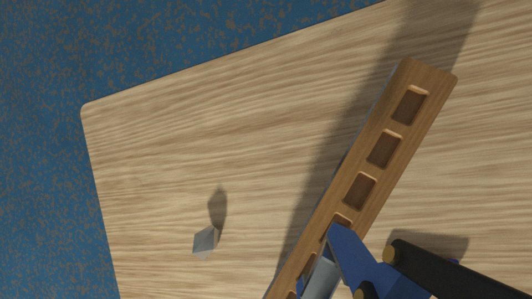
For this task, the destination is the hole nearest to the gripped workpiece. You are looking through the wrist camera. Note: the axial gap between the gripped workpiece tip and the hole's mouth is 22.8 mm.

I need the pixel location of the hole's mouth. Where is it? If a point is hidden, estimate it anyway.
(335, 232)
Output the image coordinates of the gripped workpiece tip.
(334, 238)
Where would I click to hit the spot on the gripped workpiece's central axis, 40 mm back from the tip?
(323, 279)
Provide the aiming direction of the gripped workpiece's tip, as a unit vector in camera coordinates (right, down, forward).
[0.36, -0.06, 0.93]
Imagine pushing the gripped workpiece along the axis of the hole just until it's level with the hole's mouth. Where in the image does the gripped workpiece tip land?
(335, 228)
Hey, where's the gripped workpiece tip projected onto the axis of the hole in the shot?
(334, 243)
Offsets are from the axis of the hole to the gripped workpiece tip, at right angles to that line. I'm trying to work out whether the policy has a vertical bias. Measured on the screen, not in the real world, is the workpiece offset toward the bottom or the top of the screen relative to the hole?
Top
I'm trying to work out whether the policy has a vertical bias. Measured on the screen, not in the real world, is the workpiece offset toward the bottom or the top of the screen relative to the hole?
Top
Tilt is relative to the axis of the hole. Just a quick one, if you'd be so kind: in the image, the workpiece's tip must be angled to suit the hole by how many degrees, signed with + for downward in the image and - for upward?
+6°
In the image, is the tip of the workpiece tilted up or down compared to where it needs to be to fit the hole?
up
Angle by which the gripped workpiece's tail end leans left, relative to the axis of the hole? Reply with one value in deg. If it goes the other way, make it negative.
5
